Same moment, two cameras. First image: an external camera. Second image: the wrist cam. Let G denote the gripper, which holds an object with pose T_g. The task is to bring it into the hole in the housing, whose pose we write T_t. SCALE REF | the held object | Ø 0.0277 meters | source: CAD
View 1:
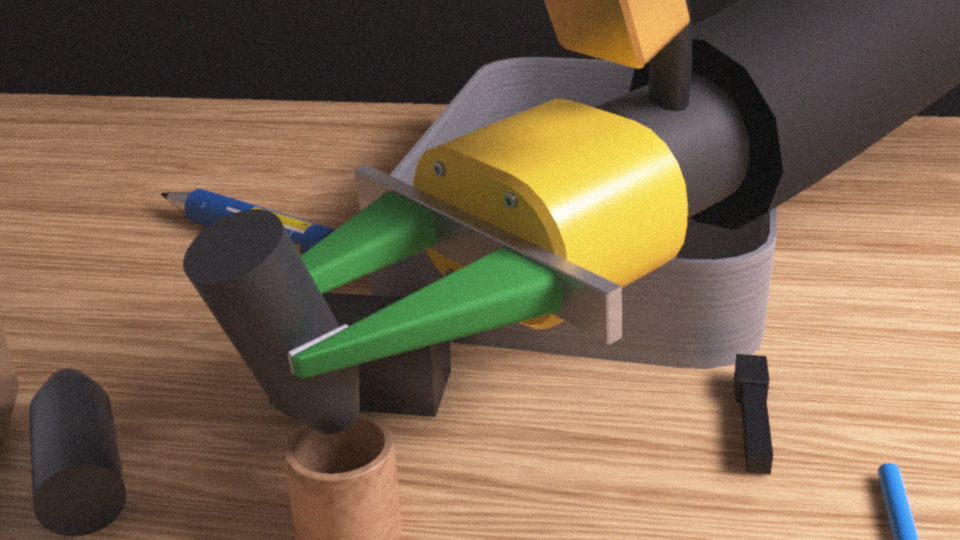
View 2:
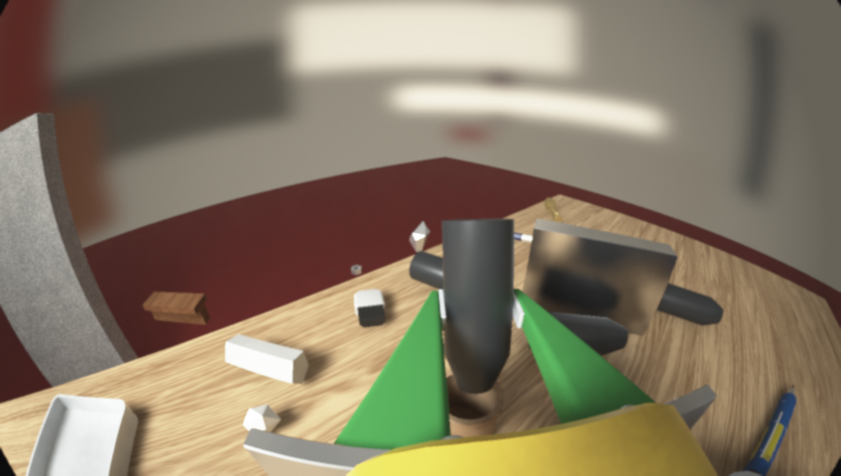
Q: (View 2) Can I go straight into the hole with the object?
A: Not yet. Tilt the object's rear end 7 degrees to the right and 20 degrees toward the viewer, pivoting on its tip. Shift the object 2 mm to the left and 1 mm away from the viewer. Then slide it straight in.

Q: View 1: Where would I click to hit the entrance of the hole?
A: [338, 443]

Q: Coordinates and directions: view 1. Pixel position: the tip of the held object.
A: [335, 413]

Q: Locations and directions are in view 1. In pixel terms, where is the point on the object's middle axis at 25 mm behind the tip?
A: [303, 360]

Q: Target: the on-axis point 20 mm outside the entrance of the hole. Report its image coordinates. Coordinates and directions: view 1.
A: [332, 390]

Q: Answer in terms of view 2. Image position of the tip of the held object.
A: [475, 384]

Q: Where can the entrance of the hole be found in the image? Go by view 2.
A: [468, 394]

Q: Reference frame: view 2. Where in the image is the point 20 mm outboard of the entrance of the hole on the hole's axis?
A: [473, 367]

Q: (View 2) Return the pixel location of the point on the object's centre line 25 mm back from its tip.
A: [477, 333]

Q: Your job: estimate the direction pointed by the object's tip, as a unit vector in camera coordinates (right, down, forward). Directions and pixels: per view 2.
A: [0.03, 1.00, 0.06]

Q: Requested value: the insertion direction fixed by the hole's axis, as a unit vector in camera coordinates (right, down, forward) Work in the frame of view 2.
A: [0.00, 0.91, 0.41]

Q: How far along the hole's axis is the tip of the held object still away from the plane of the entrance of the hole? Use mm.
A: 10 mm

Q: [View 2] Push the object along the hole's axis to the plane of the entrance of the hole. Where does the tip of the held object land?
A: [473, 396]

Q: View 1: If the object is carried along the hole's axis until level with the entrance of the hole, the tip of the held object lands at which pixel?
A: [338, 439]
